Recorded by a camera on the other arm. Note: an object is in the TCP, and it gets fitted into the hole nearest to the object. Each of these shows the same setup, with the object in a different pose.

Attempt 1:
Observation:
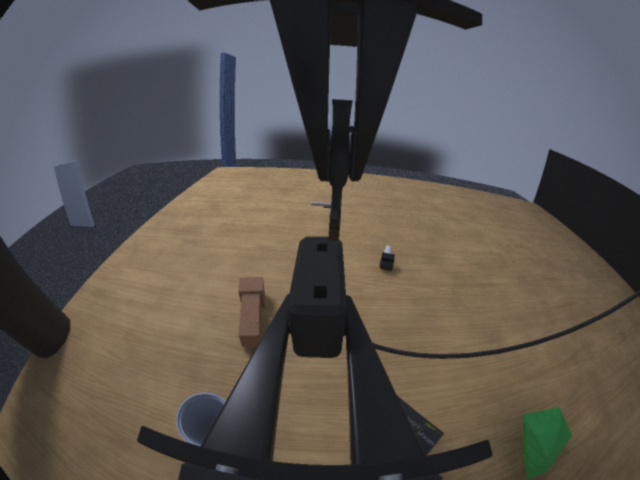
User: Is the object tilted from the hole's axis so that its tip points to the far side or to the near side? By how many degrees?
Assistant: 2 deg to the far side
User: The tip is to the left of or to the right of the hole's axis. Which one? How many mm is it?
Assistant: 4.7 mm right
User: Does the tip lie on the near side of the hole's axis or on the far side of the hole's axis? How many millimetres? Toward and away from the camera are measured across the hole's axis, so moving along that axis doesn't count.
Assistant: 1.1 mm to the near side
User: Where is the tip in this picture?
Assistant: [334, 237]
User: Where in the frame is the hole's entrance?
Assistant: [322, 247]

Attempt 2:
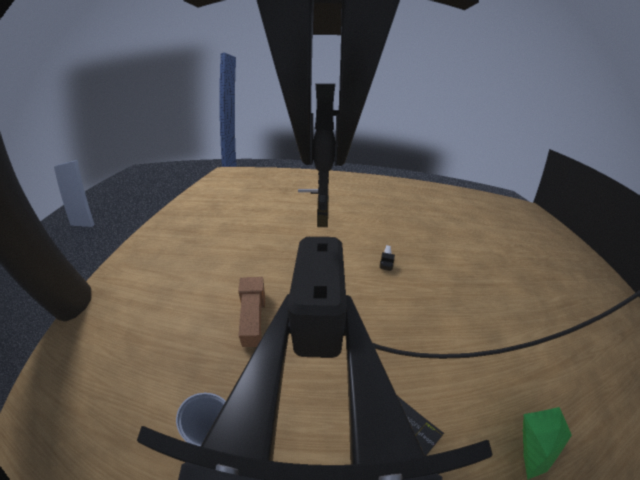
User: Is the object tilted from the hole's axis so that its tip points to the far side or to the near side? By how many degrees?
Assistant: 0 deg
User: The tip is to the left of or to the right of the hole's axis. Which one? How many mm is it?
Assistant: 0.0 mm
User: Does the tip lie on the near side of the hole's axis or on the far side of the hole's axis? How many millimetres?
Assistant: 0.1 mm to the near side
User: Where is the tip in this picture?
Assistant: [322, 224]
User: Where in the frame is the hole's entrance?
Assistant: [322, 247]

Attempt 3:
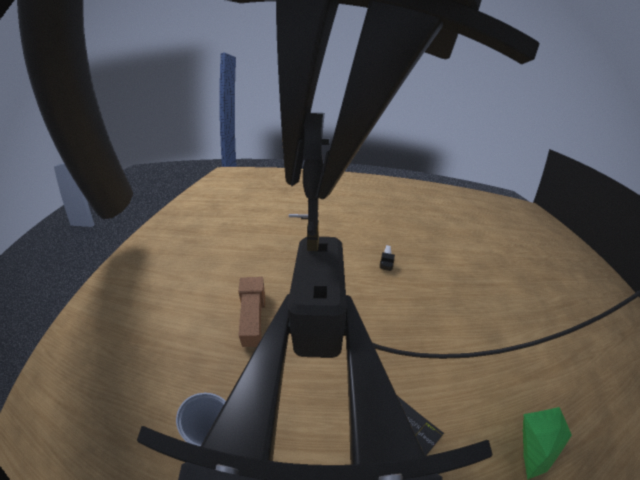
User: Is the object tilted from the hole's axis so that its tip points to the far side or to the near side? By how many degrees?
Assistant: 1 deg to the near side
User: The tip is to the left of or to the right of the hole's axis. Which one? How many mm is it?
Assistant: 3.9 mm left
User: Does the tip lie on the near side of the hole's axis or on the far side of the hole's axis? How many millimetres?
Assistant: 1.7 mm to the near side
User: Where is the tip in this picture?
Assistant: [313, 247]
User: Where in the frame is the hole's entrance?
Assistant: [322, 247]

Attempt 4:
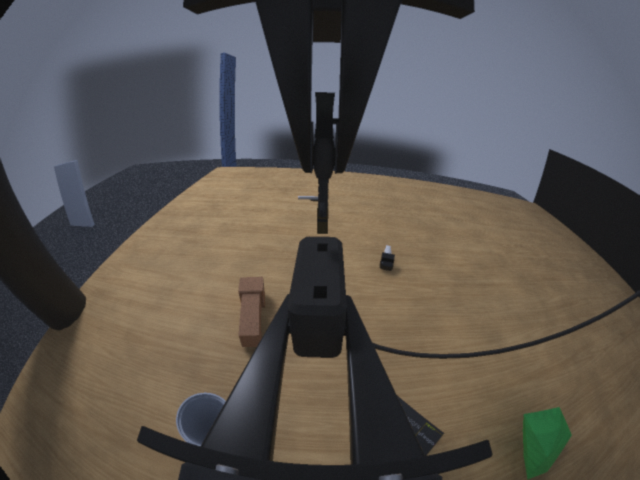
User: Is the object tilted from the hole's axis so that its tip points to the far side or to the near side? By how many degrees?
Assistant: 0 deg
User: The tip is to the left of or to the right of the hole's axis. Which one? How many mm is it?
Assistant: 0.0 mm
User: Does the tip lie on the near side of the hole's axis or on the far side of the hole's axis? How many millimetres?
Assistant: 0.0 mm
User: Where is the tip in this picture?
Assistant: [322, 230]
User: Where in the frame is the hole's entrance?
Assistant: [322, 247]

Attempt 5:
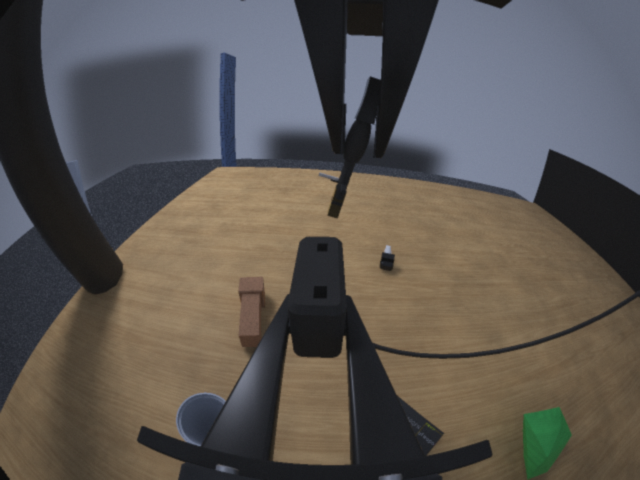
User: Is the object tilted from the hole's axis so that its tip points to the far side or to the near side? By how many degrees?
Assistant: 1 deg to the near side
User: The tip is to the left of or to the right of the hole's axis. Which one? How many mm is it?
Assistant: 3.8 mm right
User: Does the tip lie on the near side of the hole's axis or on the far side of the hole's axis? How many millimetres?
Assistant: 0.1 mm to the far side
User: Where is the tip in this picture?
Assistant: [332, 214]
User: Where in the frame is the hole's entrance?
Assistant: [322, 247]

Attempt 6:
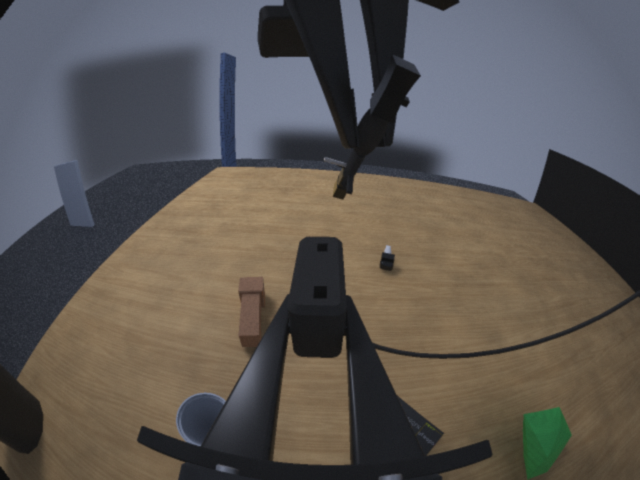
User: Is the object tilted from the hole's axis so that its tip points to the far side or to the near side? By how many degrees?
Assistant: 29 deg to the far side
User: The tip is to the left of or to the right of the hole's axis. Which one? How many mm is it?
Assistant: 5.7 mm right
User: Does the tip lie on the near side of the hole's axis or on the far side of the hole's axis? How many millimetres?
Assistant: 0.2 mm to the far side
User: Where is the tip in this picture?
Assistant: [338, 192]
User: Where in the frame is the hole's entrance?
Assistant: [322, 247]

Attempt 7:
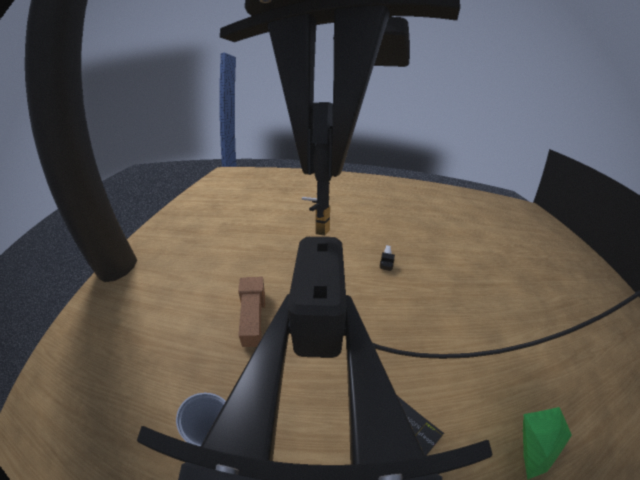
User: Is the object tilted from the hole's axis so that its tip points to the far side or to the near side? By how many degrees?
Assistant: 7 deg to the near side
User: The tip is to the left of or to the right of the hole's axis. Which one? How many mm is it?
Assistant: 0.0 mm
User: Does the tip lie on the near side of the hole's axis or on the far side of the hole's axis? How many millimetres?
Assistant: 4.2 mm to the far side
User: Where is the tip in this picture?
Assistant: [322, 232]
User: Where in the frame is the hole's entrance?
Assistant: [322, 247]

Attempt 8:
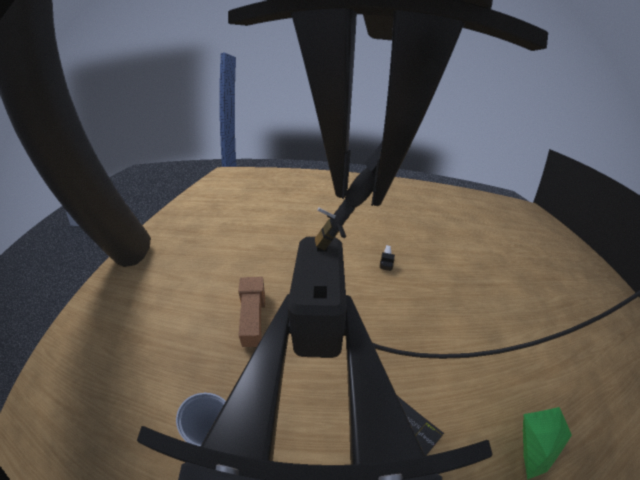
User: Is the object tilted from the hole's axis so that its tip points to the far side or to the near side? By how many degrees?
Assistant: 0 deg
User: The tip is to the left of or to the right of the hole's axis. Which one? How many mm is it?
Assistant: 1.2 mm left
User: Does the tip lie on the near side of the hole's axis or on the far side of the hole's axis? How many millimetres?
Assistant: 0.0 mm
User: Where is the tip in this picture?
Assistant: [319, 244]
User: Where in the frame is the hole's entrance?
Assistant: [322, 247]
